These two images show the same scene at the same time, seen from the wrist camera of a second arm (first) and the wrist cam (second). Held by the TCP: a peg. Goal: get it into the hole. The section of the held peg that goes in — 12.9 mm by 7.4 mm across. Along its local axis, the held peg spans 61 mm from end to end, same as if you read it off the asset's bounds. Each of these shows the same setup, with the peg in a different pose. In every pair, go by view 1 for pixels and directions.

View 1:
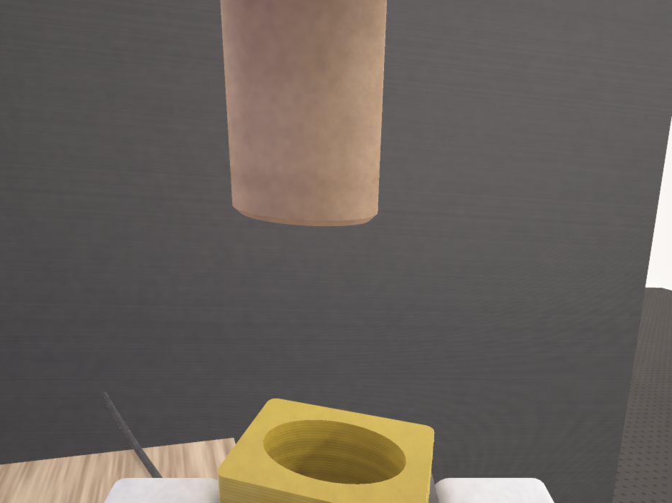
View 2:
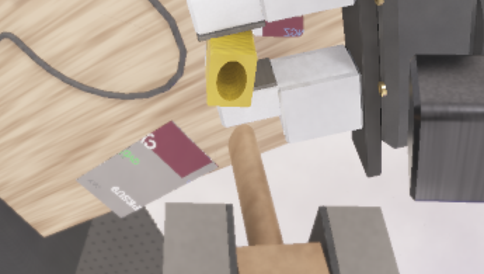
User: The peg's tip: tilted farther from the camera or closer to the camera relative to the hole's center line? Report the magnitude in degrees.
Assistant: 4.9° farther

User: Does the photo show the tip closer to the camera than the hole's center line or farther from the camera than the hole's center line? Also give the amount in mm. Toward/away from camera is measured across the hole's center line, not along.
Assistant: 0.6 mm closer

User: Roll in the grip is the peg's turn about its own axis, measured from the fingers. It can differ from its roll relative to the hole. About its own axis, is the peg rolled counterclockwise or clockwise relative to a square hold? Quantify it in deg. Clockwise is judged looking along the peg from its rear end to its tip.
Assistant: 0.0°

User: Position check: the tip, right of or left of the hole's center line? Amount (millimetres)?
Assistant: 3.0 mm left

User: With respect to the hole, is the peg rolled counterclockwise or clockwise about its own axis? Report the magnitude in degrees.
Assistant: 0.0°
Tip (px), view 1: [303, 214]
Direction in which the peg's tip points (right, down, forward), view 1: [-0.01, 0.94, 0.33]

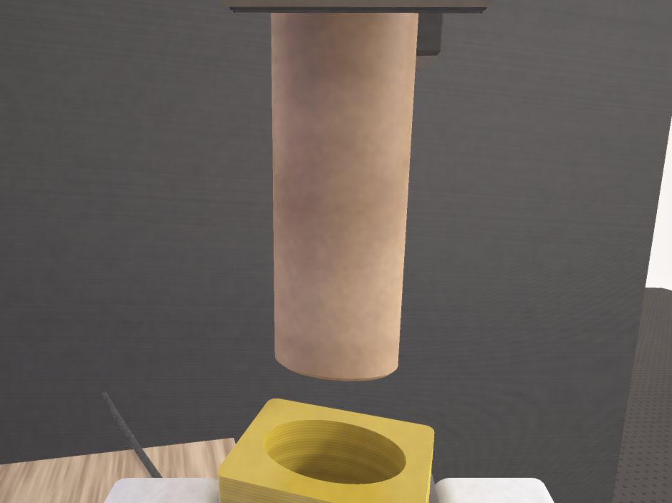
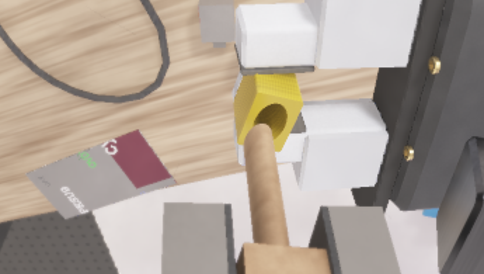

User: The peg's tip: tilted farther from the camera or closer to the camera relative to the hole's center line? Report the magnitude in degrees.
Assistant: 0.0°

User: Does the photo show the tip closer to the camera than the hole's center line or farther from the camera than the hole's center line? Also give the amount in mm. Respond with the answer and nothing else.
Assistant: 4.1 mm farther

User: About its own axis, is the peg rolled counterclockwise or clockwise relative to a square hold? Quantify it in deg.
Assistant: 6.4° clockwise

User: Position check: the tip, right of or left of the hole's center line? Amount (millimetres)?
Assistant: 0.1 mm right

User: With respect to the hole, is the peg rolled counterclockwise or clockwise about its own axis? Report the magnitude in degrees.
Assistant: 5.4° counterclockwise
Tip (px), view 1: [335, 365]
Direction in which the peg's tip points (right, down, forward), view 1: [-0.02, 0.97, 0.25]

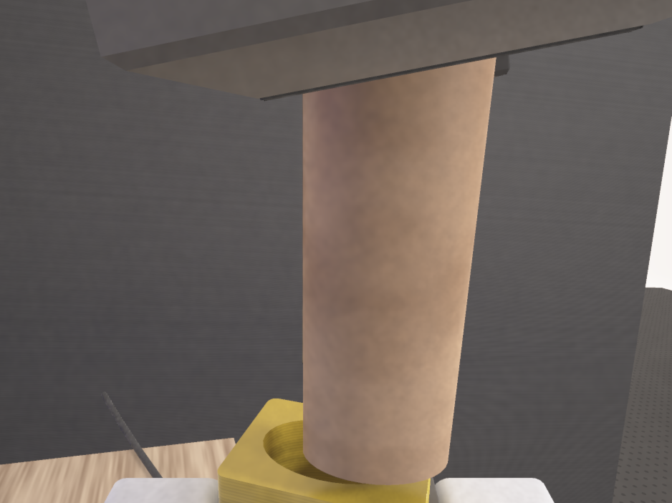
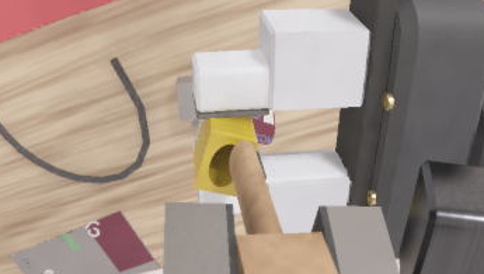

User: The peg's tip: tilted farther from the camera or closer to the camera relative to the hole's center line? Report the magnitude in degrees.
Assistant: 4.2° farther

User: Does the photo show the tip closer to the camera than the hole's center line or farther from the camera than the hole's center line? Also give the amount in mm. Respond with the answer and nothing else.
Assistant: 4.2 mm closer

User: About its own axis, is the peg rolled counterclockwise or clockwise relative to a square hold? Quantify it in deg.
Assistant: 0.0°

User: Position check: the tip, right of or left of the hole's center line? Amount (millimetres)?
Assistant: 3.9 mm right

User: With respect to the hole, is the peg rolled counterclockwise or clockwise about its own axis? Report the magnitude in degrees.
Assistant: 11.8° counterclockwise
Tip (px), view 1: [374, 457]
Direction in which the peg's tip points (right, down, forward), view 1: [-0.02, 0.95, 0.32]

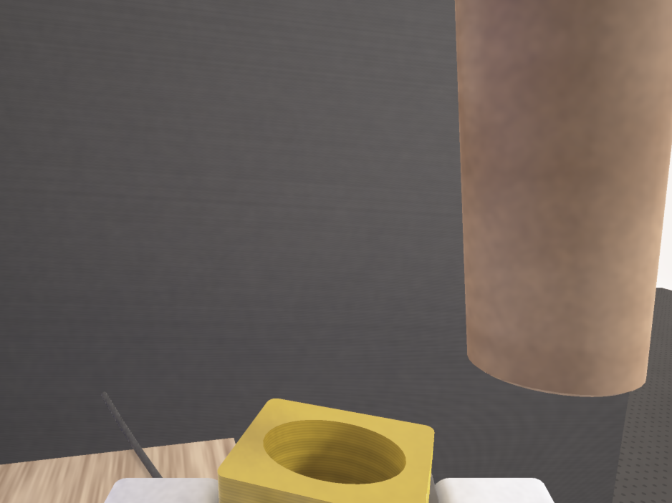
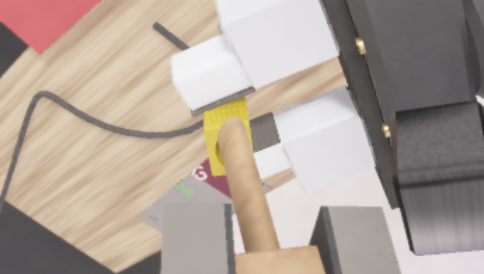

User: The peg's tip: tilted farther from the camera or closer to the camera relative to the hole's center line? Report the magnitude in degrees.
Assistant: 6.9° farther

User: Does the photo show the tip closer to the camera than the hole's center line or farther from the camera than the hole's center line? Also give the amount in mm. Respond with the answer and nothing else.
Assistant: 2.3 mm closer

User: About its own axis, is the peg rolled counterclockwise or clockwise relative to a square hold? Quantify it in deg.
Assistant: 0.4° clockwise

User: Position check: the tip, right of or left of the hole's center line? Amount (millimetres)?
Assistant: 18.2 mm right

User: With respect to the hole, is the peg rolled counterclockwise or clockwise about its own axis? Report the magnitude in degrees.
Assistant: 11.7° clockwise
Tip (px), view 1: [549, 369]
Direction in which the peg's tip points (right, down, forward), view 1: [0.13, 0.94, 0.33]
